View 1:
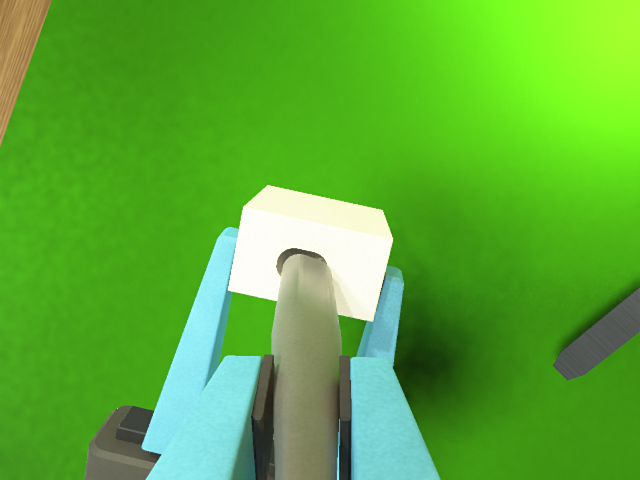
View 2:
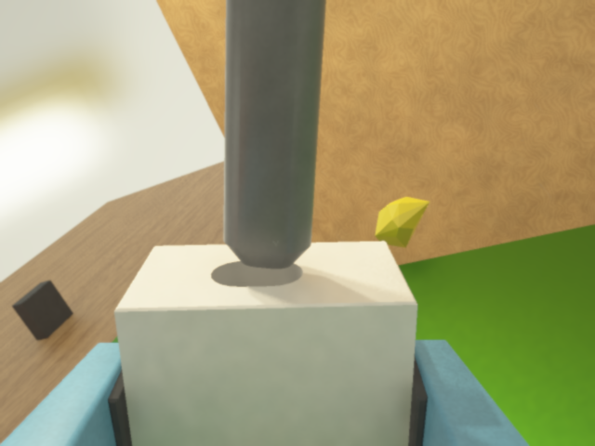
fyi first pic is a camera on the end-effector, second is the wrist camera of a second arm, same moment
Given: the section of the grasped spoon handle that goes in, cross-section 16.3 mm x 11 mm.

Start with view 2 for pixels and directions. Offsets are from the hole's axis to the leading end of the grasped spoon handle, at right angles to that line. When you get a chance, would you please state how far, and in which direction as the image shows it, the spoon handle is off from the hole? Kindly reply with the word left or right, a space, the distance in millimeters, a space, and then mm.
right 1.9 mm
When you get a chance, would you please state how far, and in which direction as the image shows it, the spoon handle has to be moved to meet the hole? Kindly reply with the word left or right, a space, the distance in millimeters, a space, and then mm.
left 1.9 mm
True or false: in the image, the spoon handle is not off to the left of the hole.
True
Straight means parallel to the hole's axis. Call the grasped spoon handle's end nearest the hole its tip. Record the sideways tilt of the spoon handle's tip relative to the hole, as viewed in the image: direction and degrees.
Left, 4°
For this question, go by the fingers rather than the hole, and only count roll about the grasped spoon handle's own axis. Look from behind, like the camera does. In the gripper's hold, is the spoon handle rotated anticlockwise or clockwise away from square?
It's rotated clockwise by 21 degrees.
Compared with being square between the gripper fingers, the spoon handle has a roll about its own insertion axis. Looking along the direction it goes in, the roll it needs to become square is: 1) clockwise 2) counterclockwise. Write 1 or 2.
2
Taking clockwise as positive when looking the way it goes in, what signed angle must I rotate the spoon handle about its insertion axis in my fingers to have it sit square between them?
-21°
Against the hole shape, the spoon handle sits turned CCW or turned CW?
CW
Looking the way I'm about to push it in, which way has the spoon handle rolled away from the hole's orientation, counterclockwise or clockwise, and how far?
Clockwise, 9°.
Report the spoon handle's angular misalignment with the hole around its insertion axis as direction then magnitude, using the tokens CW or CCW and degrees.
CW 9
